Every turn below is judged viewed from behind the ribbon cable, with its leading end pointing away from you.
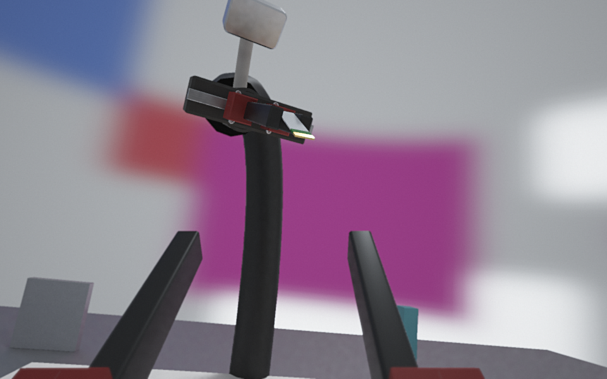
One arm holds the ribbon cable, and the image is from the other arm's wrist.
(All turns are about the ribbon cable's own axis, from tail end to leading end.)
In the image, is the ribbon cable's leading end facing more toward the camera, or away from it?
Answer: toward
